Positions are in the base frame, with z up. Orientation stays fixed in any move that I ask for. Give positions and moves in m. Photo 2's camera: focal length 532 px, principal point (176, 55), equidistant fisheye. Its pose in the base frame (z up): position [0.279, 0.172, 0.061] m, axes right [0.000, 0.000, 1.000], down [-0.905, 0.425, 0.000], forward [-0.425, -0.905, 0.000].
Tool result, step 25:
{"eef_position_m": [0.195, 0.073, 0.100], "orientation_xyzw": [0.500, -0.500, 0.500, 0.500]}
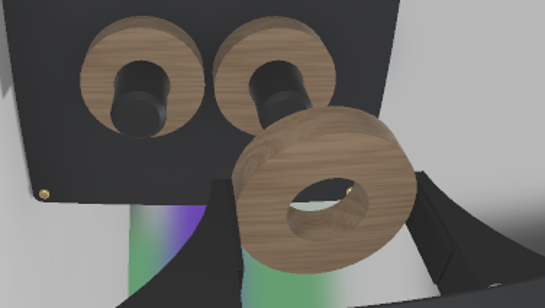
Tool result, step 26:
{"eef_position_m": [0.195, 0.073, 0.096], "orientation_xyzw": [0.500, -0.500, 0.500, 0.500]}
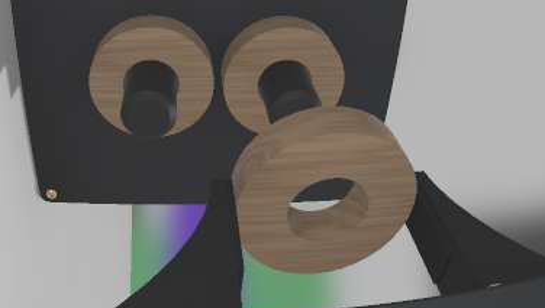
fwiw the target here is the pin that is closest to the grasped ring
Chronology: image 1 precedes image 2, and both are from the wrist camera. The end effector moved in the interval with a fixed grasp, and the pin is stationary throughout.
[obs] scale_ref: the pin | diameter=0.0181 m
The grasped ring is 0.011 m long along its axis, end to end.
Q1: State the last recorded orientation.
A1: [0.500, -0.500, 0.500, 0.500]

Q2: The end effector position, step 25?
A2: [0.195, 0.073, 0.100]
